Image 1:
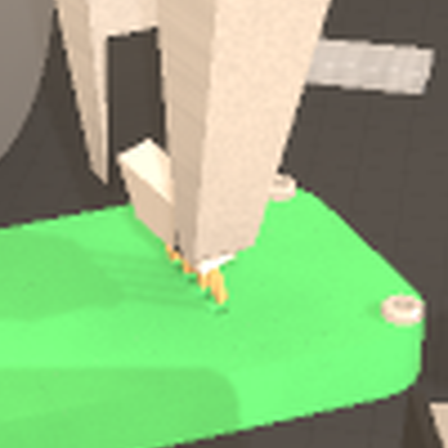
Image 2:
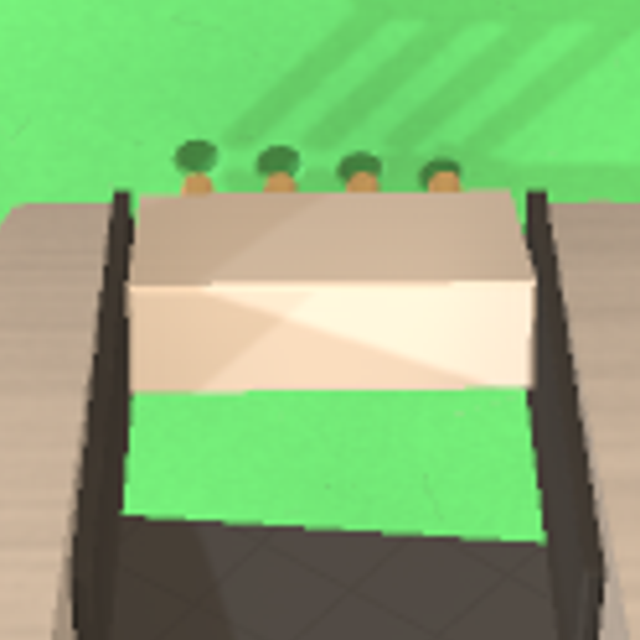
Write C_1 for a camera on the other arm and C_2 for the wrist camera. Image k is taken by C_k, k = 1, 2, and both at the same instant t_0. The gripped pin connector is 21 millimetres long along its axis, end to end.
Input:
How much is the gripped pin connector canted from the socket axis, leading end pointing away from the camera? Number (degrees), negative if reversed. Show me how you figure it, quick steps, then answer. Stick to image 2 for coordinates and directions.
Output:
If it were straight, the gripped pin connector would be seen about 39° from end-on
It's seen about 22° from end-on
Its rear end leans 39 - 22 = 17° towards the camera, so its leading end points away from the camera
Final answer: 17
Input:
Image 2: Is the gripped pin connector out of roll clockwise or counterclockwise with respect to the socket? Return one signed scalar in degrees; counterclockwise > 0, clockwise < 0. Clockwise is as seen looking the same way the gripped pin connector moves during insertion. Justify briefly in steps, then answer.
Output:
Across its leading end, its midline runs from (183, 189) to (459, 186)
Matched to the socket, that would run from (184, 176) to (458, 198)
So it's rolled about 6° counterclockwise
Final answer: 6
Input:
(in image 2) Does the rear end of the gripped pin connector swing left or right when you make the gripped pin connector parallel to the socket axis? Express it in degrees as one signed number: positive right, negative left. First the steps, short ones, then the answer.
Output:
Leading end at (321, 187)
20 mm back along its center line: (331, 333)
If it were straight, that would be at (325, 423)
The difference has a component of 7.8 px right
At about 18.82 px/mm, that's 7.8 / 18.82 = 0.4 mm
Its rear end leans asin(0.4 / 20) = 1° that way, so its leading end points left
Final answer: -1
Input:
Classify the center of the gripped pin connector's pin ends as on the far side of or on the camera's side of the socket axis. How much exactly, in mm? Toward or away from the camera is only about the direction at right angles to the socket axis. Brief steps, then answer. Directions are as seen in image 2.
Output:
Image 2: leading end at (321, 187), socket at (321, 169)
Image 1: leading end at (198, 277), socket at (198, 287)
Let g be the gap along the axis, d the offset away from image 2's camera, and s the offset to the right in image 2
s ≈ 0.0 mm
In image 2 it looks 1.1 mm out along the axis: 0.62 g + 0.79 d = 1.1
In image 1 it looks 0.0 mm across the axis (right is positive): 0.86 d - 0.5 s = 0.0
Solving: g = 1.8 mm, d = 0.0 mm
Final answer: 0.0 mm
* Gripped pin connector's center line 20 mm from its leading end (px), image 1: (165, 176)
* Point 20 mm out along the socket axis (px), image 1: (199, 176)
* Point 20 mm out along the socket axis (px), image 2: (324, 398)
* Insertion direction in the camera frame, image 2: [-0.01, -0.53, 0.85]
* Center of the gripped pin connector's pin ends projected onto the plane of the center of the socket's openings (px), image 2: (321, 168)
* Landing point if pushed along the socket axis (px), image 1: (197, 287)
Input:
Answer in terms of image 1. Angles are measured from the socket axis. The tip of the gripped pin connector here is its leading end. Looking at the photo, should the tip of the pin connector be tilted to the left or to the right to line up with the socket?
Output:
To the left.
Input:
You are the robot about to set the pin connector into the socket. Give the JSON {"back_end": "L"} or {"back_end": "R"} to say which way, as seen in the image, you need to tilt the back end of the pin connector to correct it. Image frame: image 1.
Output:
{"back_end": "R"}
